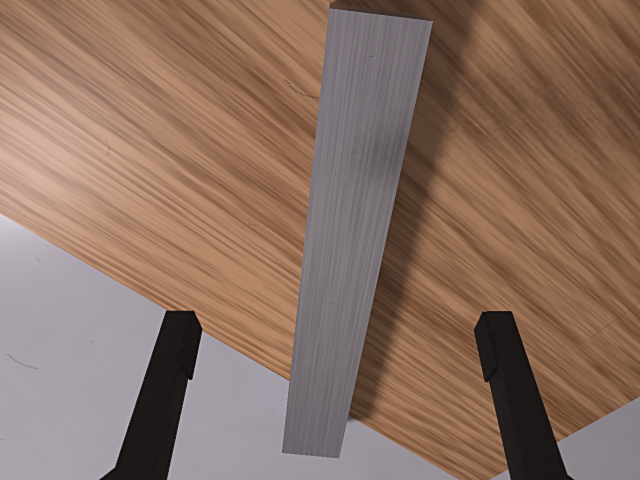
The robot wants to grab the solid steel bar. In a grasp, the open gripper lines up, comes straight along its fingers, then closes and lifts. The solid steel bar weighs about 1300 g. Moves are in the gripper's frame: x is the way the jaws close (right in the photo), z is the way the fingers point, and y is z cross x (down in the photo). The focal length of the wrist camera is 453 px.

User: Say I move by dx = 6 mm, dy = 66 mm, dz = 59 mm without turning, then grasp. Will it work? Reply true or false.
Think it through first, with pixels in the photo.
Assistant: Open fingertips: (269, 278) and (431, 278)
Their height above the table: 9 mm
Way in: clear.
The fingers overlap it by 17 mm from their tips.
Width at the pads: 33 mm
Once gripped, the pads press on it about 5° from head-on.
Weight: about 1300 g
Center of mass: (335, 283)
The pads can hold that.
Answer: true

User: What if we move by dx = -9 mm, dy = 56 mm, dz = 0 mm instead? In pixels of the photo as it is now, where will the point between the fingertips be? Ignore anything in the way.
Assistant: (313, 395)

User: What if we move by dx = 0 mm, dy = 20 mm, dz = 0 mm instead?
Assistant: (336, 352)

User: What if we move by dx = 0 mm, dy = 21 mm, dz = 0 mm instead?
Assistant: (336, 353)

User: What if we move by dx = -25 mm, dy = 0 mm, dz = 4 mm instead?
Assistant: (246, 307)
